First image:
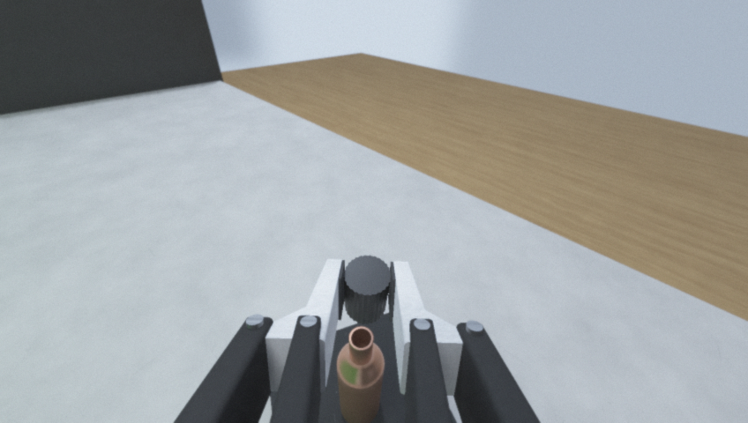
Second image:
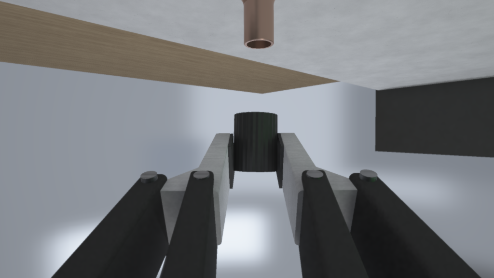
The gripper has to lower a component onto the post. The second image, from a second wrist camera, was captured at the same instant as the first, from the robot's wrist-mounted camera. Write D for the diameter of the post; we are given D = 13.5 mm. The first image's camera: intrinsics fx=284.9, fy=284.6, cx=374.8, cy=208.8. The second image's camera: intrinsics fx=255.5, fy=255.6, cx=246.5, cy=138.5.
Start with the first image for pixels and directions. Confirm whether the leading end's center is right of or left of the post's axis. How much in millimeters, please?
2 mm right
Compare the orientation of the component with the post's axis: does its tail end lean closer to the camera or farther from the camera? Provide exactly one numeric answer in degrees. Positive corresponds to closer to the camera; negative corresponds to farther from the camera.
5
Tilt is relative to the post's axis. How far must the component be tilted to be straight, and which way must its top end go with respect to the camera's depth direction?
5 degrees, top end away from the camera
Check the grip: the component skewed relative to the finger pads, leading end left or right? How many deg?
1 degree left
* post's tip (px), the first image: [361, 337]
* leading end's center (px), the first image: [365, 304]
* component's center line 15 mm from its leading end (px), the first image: [366, 286]
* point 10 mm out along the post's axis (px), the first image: [361, 328]
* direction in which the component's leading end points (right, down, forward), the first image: [-0.06, 0.73, 0.68]
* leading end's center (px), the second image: [255, 115]
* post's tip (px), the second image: [258, 44]
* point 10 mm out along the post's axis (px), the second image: [259, 67]
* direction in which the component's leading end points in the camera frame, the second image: [0.02, -1.00, 0.06]
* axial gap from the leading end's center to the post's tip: 32 mm
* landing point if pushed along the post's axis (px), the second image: [255, 44]
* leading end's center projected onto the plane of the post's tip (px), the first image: [364, 338]
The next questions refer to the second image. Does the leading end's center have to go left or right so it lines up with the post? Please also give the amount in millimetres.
2 mm right
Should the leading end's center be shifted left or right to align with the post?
right
